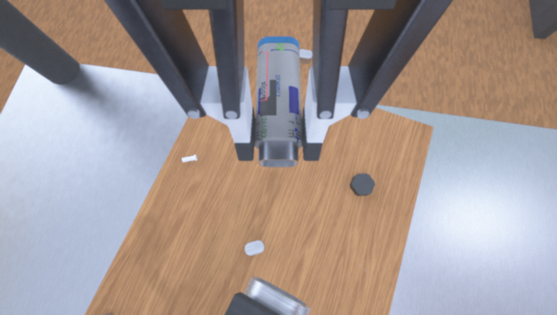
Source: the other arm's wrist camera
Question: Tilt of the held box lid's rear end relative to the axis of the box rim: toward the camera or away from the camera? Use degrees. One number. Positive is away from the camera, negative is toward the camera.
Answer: 1
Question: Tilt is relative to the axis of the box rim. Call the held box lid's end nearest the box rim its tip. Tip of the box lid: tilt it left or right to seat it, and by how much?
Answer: Left by 26°
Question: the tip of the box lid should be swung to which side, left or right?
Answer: left
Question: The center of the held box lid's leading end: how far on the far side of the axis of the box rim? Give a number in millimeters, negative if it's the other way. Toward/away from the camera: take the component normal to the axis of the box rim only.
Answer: -9.5
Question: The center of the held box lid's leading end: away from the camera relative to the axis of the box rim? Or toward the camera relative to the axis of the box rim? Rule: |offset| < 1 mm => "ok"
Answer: Toward
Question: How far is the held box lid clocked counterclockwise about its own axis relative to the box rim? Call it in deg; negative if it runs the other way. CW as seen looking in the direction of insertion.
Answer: 6
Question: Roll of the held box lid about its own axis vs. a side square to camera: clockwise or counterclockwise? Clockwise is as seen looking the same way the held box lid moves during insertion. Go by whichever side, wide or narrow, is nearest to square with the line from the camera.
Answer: Counterclockwise
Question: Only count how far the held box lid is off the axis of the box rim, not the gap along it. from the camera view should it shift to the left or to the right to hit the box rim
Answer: to the left
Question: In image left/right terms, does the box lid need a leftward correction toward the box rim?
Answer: Yes
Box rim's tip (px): (278, 163)
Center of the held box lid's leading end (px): (280, 290)
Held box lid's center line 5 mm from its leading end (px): (275, 303)
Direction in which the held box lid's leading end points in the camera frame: [0.44, -0.84, 0.32]
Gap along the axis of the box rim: 58.0 mm
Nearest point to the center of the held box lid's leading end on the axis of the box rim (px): (278, 288)
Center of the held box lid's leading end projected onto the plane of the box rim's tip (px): (280, 156)
